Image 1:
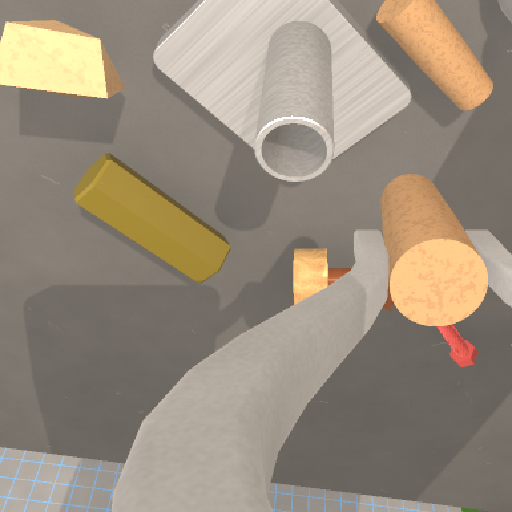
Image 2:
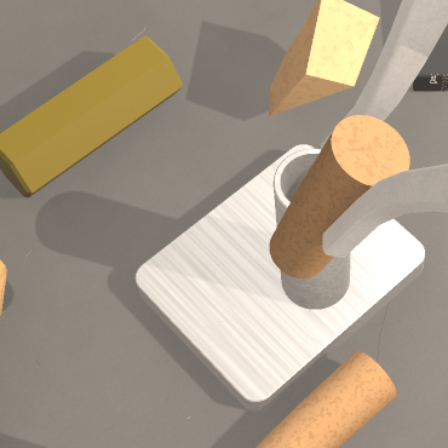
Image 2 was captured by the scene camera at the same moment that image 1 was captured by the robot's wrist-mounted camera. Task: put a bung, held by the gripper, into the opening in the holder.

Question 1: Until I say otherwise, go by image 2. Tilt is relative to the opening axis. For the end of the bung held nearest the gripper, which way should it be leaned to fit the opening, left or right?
left
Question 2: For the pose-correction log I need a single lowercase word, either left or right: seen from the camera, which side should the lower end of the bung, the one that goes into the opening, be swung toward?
right
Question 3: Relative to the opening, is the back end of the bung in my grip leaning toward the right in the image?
Yes
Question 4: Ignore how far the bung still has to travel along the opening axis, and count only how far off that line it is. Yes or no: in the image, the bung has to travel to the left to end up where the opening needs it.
No
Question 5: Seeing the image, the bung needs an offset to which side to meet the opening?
The right
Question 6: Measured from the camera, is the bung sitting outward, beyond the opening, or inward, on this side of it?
Inward
